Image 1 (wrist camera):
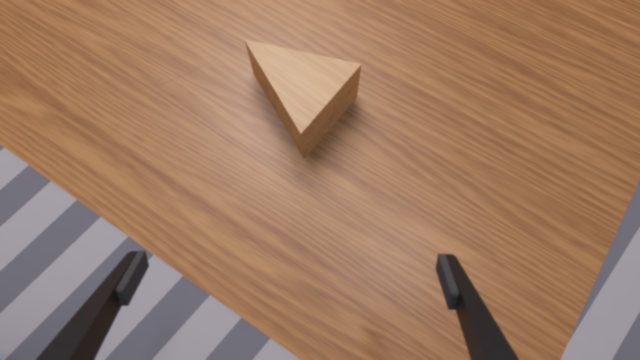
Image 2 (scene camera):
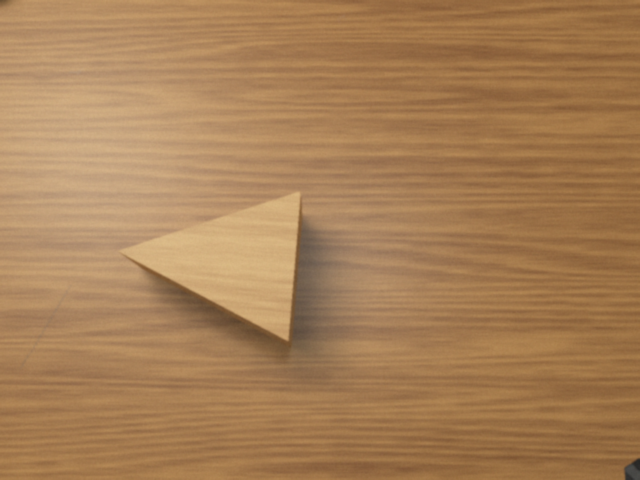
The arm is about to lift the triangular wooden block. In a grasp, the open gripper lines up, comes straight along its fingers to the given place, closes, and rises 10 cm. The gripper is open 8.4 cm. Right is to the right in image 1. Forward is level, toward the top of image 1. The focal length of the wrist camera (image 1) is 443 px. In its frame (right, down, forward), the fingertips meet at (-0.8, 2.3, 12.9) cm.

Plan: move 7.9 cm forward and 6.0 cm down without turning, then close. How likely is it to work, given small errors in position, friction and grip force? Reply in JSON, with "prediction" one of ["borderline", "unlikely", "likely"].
{"prediction": "borderline"}

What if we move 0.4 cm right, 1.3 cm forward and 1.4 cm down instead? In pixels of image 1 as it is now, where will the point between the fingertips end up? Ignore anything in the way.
(307, 225)

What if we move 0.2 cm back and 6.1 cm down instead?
(301, 289)

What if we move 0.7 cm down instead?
(293, 262)

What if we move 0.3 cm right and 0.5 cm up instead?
(301, 256)

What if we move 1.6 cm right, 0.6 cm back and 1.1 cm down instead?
(344, 284)

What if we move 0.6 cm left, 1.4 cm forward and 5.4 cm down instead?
(286, 247)

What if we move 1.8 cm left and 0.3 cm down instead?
(231, 260)

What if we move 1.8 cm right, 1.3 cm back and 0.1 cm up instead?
(354, 304)
